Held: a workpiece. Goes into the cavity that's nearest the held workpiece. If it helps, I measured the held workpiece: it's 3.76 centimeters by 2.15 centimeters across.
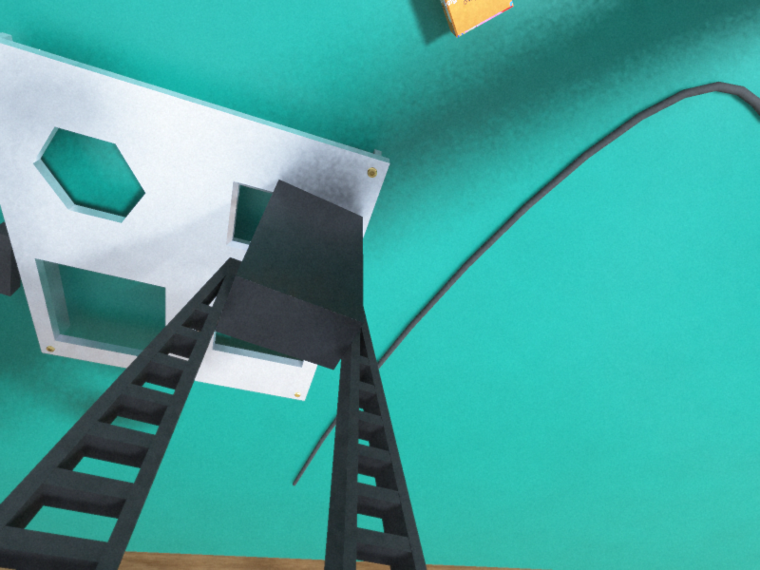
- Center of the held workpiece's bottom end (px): [312, 219]
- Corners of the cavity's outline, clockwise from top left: [237, 186], [343, 215], [327, 267], [230, 243]
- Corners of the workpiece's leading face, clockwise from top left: [278, 179], [362, 216], [342, 255], [262, 222]
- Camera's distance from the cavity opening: 18.7 cm
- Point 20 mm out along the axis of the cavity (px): [278, 256]
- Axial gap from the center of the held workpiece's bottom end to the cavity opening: 1 mm
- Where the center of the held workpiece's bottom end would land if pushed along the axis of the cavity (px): [312, 218]
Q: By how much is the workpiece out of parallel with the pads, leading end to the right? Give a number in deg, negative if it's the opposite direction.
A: +1
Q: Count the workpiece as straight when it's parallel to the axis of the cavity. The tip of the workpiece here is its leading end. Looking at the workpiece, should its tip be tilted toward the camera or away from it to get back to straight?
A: toward
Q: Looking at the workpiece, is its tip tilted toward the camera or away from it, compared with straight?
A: away
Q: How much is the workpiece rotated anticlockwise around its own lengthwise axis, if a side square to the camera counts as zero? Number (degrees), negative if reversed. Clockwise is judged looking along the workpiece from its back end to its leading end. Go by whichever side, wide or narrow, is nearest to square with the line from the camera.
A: -11
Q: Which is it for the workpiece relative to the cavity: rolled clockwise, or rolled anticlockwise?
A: Clockwise
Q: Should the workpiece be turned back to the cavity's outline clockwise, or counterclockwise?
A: counterclockwise
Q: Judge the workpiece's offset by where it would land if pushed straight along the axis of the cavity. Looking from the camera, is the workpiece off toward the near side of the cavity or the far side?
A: Near side
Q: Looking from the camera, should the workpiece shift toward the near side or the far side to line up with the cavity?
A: Far side
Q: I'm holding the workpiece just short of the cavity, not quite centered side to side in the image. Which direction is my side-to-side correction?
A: Leftward.
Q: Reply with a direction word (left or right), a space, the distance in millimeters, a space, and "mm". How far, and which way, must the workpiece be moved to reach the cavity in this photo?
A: left 10 mm
